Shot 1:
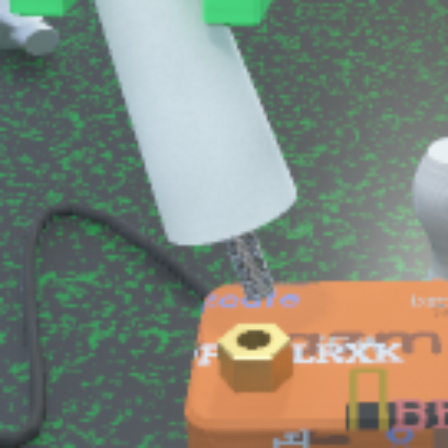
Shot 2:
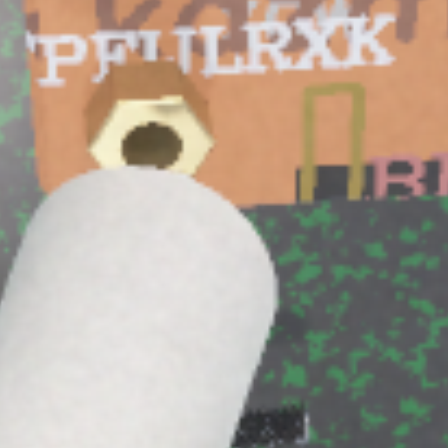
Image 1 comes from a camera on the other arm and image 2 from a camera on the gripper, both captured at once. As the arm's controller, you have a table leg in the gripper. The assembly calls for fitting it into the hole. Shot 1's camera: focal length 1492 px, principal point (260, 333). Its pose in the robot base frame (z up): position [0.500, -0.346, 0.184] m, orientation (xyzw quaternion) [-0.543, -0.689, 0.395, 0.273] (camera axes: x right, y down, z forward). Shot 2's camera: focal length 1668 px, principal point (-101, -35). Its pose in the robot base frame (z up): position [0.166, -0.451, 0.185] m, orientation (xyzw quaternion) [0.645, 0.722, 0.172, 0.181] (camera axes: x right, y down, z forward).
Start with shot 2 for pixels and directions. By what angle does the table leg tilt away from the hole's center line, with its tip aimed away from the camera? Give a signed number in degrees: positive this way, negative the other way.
9
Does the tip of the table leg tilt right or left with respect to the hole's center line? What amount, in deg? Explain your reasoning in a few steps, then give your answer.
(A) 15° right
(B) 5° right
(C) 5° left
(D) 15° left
Tip at (176, 193)
30 mm back along its center line: (118, 356)
If it were straight, that would be at (210, 391)
The difference has a component of 84.3 px left
At about 11.03 px/mm, that's 84.3 / 11.03 = 7.6 mm
Its tail end leans asin(7.6 / 30) = 15° that way, so its tip points right
Answer: A
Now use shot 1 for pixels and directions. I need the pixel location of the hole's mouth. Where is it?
(254, 339)
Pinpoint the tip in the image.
(260, 294)
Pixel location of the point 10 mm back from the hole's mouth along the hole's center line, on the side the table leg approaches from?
(251, 295)
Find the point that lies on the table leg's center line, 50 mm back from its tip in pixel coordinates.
(171, 45)
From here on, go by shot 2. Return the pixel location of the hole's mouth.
(151, 148)
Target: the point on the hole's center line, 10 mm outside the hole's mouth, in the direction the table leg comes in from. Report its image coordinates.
(160, 201)
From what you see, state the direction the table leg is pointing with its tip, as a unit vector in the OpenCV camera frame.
[0.32, -0.38, 0.87]
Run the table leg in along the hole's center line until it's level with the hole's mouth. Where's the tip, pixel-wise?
(167, 141)
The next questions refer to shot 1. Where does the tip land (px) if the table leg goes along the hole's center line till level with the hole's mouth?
(263, 337)
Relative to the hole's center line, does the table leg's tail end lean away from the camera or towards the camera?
Away
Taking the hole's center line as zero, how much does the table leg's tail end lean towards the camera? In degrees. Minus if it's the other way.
-9
